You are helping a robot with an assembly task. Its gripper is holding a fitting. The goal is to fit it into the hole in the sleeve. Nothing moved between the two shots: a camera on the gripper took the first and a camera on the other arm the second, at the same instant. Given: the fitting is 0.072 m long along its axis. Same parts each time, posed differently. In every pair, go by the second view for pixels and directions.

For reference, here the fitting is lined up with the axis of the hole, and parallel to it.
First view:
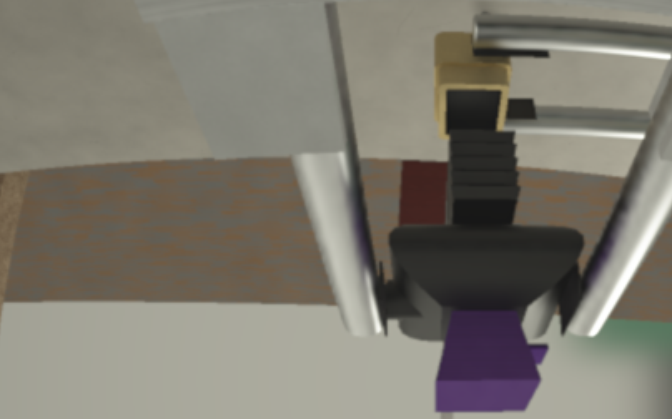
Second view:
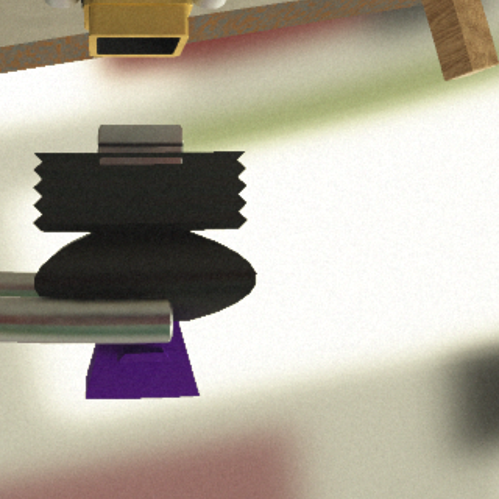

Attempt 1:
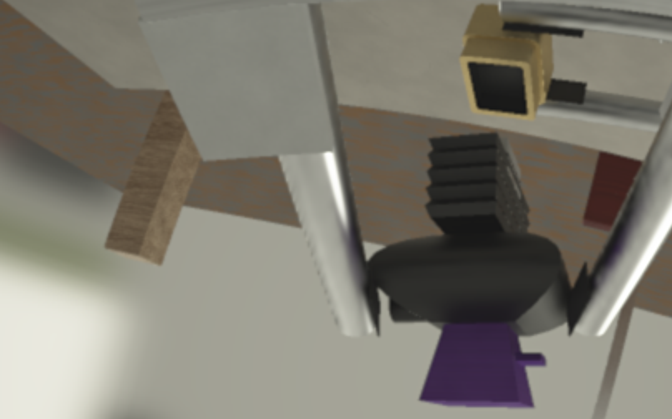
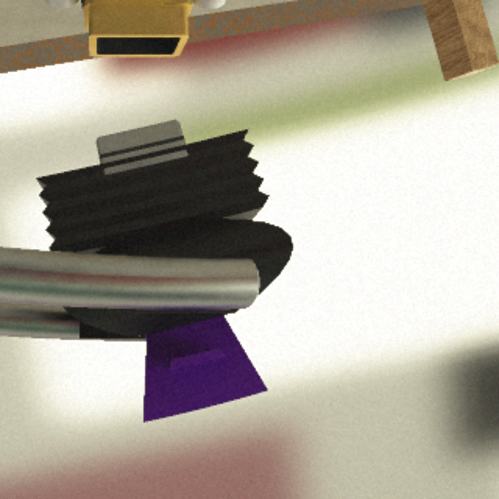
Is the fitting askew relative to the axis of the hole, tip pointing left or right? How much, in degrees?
Left, 12°
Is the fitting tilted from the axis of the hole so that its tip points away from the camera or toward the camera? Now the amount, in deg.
Away, 12°
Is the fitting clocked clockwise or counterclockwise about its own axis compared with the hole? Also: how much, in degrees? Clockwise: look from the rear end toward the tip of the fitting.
Counterclockwise, 3°
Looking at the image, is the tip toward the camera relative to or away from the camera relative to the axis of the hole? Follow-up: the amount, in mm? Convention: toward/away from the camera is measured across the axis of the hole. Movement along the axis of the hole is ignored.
Toward, 3.1 mm
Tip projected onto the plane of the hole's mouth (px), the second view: (135, 43)
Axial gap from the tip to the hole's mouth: 26.9 mm

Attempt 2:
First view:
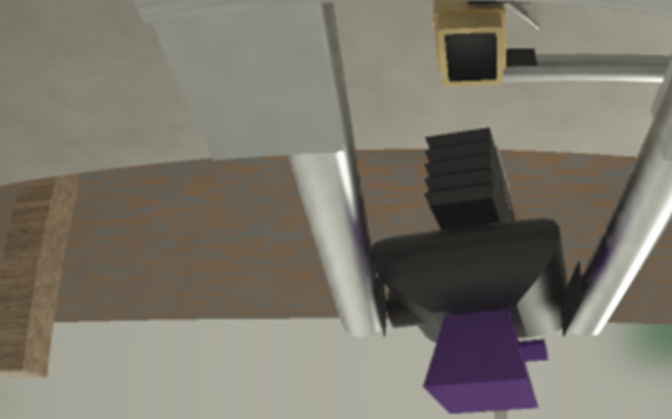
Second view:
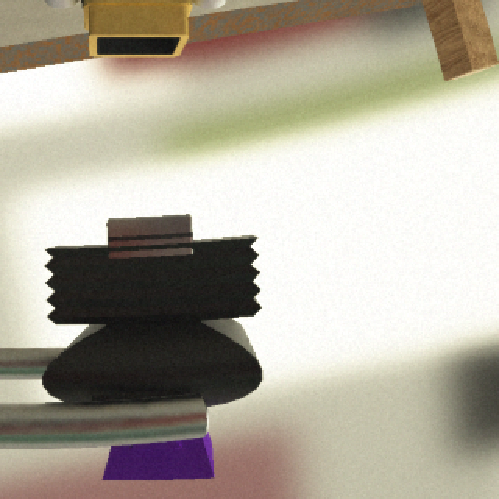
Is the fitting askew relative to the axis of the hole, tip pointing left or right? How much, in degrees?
Left, 3°
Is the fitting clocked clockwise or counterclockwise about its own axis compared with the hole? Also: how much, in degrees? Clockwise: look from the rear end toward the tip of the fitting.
Counterclockwise, 10°
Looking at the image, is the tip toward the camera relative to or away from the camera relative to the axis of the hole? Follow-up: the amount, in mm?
Away, 0.3 mm
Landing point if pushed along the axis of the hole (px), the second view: (147, 46)
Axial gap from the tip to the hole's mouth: 48.0 mm
